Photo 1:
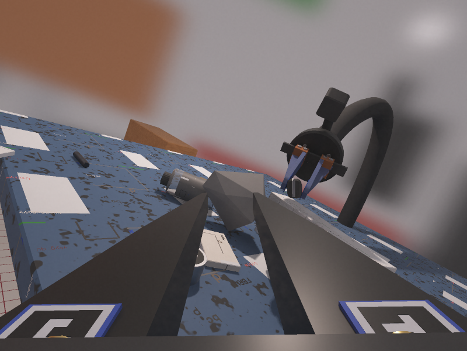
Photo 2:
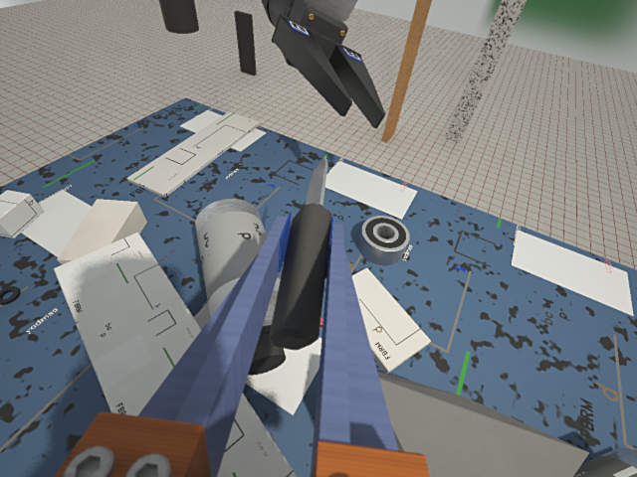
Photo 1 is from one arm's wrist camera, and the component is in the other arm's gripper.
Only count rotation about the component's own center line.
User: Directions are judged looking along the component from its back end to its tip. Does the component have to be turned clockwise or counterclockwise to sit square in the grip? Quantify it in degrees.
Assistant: 25° counterclockwise
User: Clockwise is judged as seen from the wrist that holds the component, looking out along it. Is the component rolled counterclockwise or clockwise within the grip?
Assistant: clockwise
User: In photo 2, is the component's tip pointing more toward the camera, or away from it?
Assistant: away
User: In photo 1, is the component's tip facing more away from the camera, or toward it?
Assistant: toward
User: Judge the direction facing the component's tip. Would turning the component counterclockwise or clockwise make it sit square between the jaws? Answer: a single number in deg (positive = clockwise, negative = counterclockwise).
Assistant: 25
